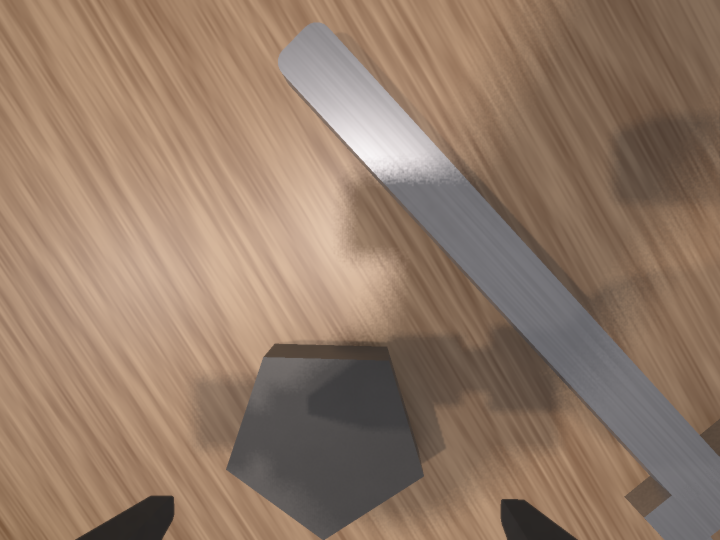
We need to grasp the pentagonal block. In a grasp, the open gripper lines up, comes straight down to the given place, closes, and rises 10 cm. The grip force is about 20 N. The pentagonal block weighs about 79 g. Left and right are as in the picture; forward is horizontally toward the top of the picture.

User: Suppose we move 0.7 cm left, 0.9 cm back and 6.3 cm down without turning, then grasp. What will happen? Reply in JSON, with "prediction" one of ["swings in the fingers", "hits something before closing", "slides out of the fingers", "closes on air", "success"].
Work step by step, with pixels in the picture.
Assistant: Open fingertips: [224, 430] and [437, 431]
Their height above the table: 1.6 cm
Way in: clear.
The fingers overlap it by 0.5 cm from their tips.
Width at the pads: 7.2 cm
Once gripped, the pads press on it about 20° from head-on.
Weight: about 79 g
Center of mass: [327, 430], 0.2 cm horizontally from the middle of where it's gripped
The pads can hold that.
Answer: {"prediction": "success"}
